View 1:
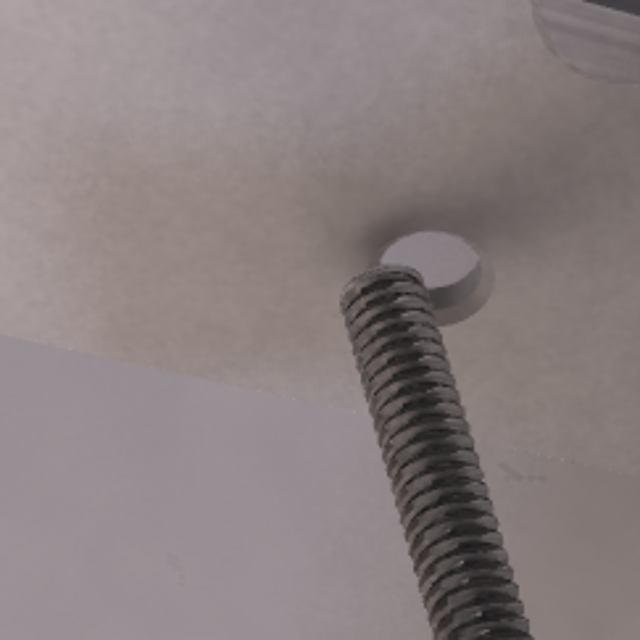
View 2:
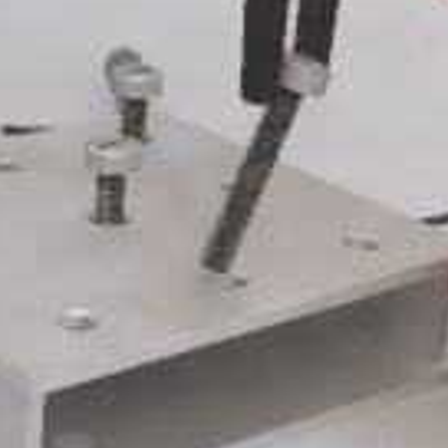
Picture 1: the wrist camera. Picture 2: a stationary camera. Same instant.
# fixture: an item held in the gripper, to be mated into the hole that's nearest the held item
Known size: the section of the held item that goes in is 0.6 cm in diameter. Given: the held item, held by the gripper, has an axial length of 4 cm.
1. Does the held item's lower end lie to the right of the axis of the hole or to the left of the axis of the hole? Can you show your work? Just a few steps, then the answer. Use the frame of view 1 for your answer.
Tip at (381, 289), hole at (430, 280)
Gap along the axis ≈ 2.5 mm
Pushed straight in, it lands at (381, 264)
Its miss has a component of 48.6 px to the left
Scale that way ≈ 14.81 px/mm
Offset = 48.6 / 14.81 = 3.3 mm
Final answer: left

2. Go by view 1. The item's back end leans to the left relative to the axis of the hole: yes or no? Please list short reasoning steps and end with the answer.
Tip at (381, 289)
20 mm back along its center line: (456, 546)
If it were straight, that would be at (380, 512)
The difference has a component of 75.5 px to the right
At about 16.45 px/mm, that's 75.5 / 16.45 = 4.6 mm
Its back end leans asin(4.6 / 20) = 13° that way, so its tip points to the left
Final answer: no

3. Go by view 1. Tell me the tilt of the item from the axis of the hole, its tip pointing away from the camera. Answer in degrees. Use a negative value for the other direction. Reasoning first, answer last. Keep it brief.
If it were straight, the item would be seen about 42° from end-on
It's seen about 55° from end-on
Its back end leans 55 - 42 = 13° further from the camera, so its tip points nearer to the camera
Final answer: -13

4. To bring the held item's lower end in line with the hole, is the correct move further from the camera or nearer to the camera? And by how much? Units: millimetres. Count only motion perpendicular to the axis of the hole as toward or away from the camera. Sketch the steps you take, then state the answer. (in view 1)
View 1: tip at (381, 289), hole at (430, 280)
View 2: tip at (212, 268), hole at (227, 278)
Let g be the gap along the axis, d the offset away from view 1's camera, and s the offset to the right in view 1
s ≈ -3.3 mm
In view 1 it looks 0.5 mm out along the axis: 0.66 g + 0.75 d + 0.01 s = 0.5
In view 2 it looks 1.5 mm out along the axis: 0.92 g - 0.18 d + 0.35 s = 1.5
Solving: g = 2.6 mm, d = -1.6 mm
Final answer: further, 1.6 mm
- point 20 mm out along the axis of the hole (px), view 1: (434, 497)
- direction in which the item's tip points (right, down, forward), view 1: [-0.24, -0.83, 0.51]
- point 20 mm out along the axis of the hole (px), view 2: (237, 173)
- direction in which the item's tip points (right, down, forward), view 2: [-0.34, 0.88, 0.34]
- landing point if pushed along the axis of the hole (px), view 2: (211, 281)

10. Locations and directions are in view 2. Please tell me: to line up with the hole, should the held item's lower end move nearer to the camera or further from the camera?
further
